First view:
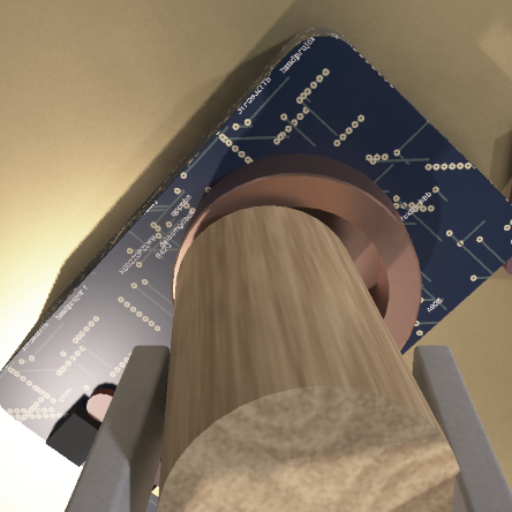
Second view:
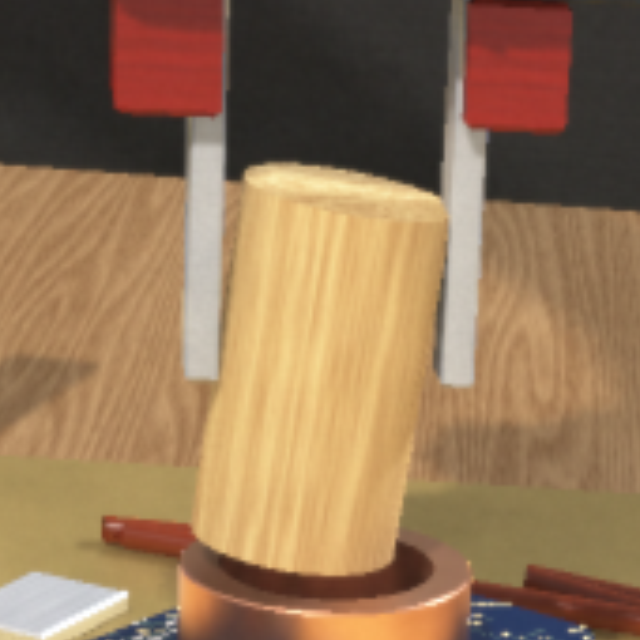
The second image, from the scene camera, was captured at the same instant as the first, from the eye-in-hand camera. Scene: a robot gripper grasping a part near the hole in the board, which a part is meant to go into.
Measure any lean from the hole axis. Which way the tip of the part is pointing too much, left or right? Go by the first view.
It points too much to the left.
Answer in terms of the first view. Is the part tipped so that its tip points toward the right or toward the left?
Its tip points toward the left.
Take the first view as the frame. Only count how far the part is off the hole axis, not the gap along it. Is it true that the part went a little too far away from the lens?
No
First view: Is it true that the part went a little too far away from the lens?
No
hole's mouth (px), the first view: (296, 294)
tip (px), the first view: (266, 291)
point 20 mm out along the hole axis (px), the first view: (297, 349)
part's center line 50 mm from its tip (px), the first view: (305, 479)
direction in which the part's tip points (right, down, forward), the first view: [-0.12, -0.34, 0.93]
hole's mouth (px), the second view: (327, 563)
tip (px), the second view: (292, 539)
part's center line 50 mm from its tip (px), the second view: (342, 232)
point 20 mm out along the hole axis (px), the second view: (331, 442)
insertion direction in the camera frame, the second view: [-0.10, 0.93, 0.34]
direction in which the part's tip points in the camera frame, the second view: [-0.21, 0.93, 0.31]
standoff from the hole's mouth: 0.32 cm
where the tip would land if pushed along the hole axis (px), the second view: (291, 558)
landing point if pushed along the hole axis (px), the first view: (267, 284)
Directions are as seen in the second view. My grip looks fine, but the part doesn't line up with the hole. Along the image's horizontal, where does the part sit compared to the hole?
To the left of it.
